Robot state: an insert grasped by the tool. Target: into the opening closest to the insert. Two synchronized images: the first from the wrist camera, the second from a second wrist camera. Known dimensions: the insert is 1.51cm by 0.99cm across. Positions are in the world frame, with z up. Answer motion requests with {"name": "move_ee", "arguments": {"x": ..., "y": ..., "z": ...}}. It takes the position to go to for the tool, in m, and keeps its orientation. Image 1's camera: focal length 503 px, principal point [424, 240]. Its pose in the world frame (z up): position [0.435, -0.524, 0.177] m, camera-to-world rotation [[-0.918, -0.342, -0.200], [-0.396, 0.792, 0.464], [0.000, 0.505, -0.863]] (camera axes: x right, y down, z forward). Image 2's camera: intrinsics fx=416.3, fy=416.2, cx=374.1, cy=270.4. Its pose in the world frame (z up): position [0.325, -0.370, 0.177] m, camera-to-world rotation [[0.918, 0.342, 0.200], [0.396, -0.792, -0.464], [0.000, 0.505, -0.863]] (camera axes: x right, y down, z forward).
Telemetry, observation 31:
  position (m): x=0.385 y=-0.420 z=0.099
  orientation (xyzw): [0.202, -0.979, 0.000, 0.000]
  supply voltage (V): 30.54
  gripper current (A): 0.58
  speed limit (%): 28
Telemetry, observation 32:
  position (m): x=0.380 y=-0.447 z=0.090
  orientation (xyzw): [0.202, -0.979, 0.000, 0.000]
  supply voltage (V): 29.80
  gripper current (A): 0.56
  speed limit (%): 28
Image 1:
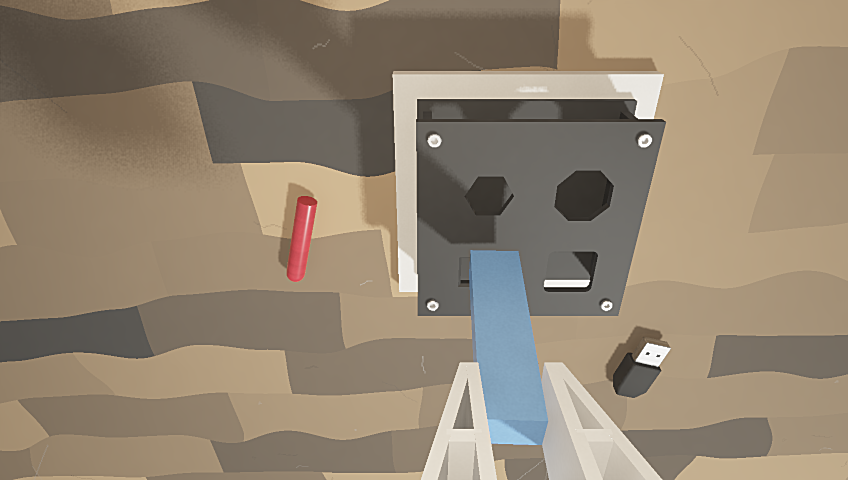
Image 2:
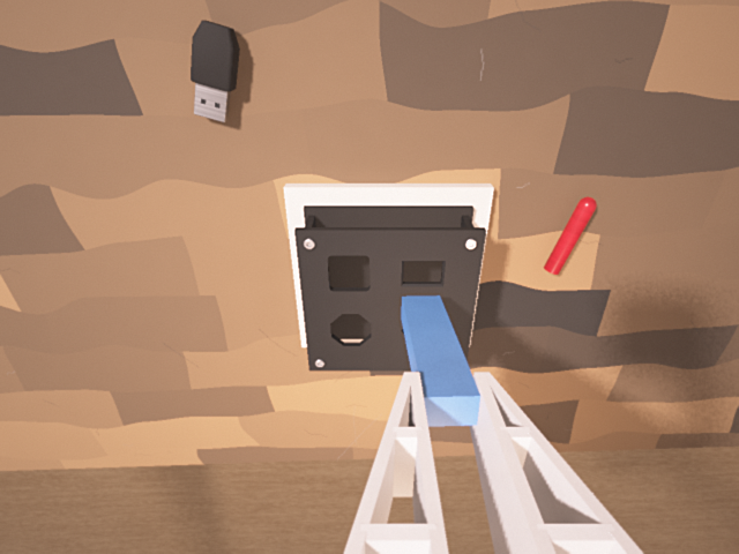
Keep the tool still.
{"name": "move_ee", "arguments": {"x": 0.380, "y": -0.447, "z": 0.090}}
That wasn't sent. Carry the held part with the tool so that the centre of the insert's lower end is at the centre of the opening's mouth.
{"name": "move_ee", "arguments": {"x": 0.377, "y": -0.437, "z": 0.081}}
